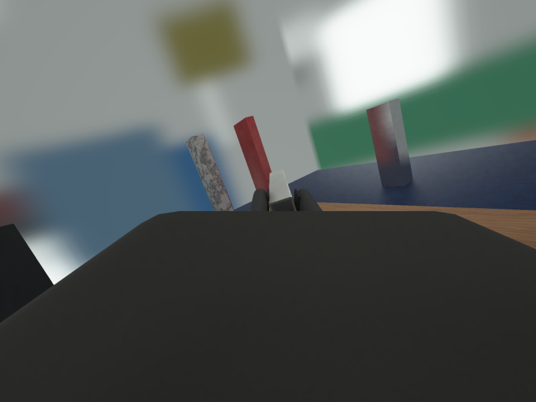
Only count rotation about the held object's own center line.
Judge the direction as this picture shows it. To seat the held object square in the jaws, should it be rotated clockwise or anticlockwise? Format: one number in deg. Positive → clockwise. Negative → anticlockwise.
18.6
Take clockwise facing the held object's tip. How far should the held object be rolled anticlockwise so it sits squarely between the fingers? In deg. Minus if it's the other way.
18.6
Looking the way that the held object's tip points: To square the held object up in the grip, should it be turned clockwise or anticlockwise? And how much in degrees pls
Clockwise, 18.6°
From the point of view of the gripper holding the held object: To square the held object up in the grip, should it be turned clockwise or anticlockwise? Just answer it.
Clockwise
